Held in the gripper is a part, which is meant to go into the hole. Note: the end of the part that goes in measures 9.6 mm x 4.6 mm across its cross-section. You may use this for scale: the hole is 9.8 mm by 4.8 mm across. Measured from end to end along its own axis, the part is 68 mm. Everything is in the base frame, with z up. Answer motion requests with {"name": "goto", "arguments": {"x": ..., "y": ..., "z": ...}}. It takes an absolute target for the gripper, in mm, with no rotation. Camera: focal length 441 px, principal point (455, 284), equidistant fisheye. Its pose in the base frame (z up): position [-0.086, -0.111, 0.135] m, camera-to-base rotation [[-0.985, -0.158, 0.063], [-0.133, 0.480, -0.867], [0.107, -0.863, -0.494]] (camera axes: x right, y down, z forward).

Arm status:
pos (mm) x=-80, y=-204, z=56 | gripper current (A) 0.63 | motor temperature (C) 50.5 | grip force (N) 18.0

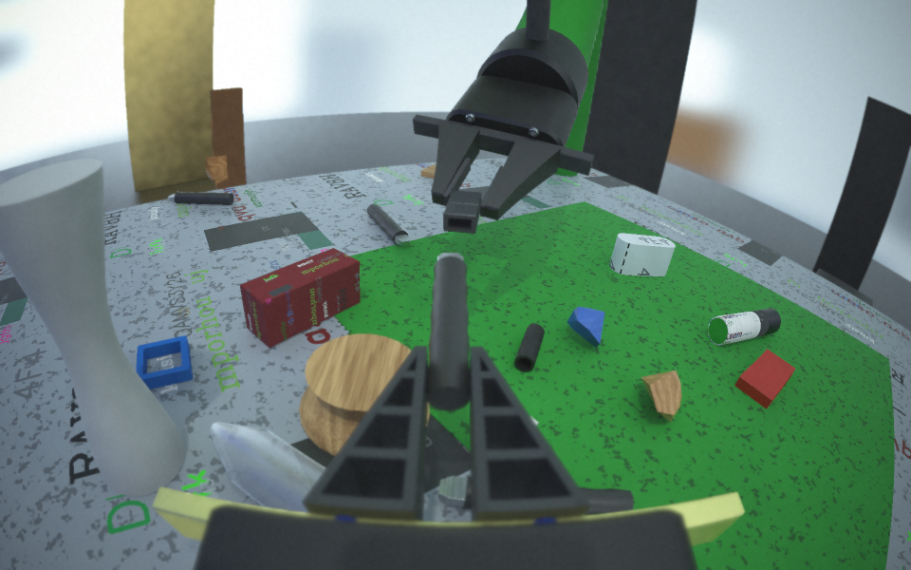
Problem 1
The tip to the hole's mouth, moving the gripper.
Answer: {"name": "goto", "arguments": {"x": -80, "y": -224, "z": 62}}
